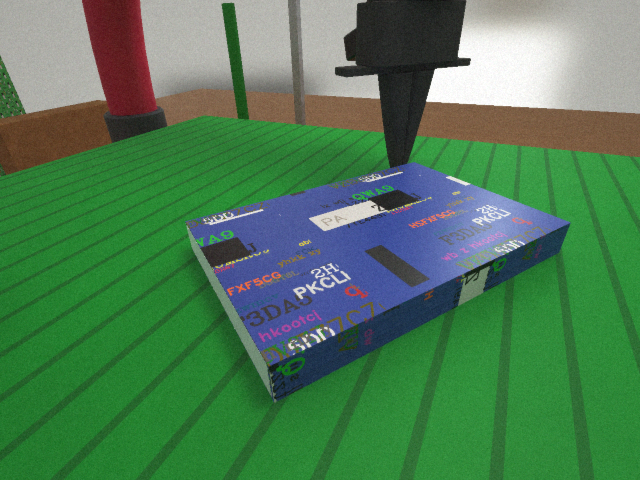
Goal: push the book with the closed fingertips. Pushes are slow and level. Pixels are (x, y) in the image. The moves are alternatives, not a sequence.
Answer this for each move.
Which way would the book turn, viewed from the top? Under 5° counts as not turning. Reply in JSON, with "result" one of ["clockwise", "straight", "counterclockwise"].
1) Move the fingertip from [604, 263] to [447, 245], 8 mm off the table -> {"result": "counterclockwise"}
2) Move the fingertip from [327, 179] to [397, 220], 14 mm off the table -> {"result": "clockwise"}
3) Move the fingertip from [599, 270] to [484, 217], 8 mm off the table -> {"result": "counterclockwise"}
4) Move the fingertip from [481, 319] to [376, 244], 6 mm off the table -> {"result": "straight"}
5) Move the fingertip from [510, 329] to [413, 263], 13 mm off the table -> {"result": "straight"}
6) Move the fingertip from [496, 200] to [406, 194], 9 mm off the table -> {"result": "counterclockwise"}
